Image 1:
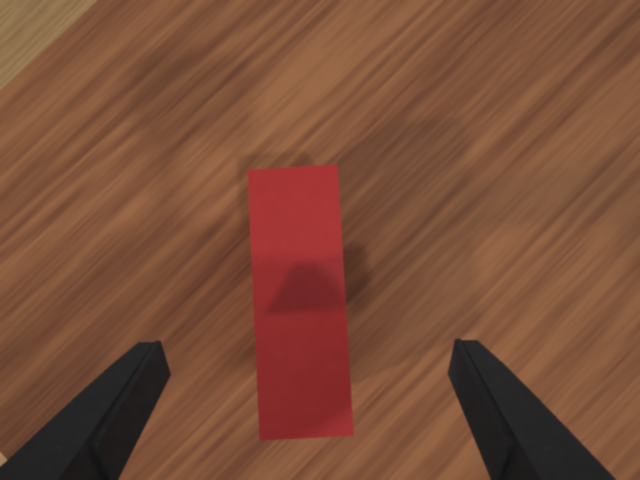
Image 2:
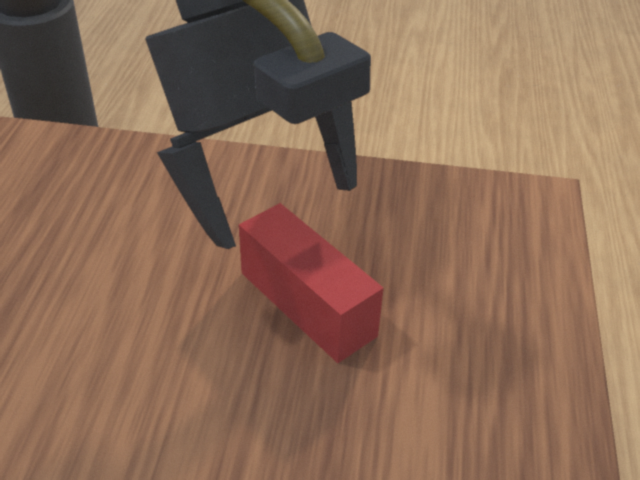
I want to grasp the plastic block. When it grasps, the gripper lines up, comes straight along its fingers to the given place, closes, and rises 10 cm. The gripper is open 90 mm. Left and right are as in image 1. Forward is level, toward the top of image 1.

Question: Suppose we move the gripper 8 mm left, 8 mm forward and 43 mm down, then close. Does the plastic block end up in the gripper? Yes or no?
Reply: Yes

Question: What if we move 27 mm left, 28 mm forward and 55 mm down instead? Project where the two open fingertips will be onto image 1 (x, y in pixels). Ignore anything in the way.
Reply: (166, 267) and (350, 265)

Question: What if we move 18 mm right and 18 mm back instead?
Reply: (222, 416) and (510, 415)

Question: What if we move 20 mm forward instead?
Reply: (168, 293) and (449, 291)

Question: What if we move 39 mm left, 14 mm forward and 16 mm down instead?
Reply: (83, 307) and (326, 305)

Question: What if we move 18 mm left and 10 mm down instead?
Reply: (130, 348) and (388, 347)

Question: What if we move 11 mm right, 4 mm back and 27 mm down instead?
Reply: (225, 348) and (452, 347)

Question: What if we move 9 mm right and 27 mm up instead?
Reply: (150, 390) and (530, 388)

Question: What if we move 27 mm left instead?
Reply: (81, 357) and (363, 355)
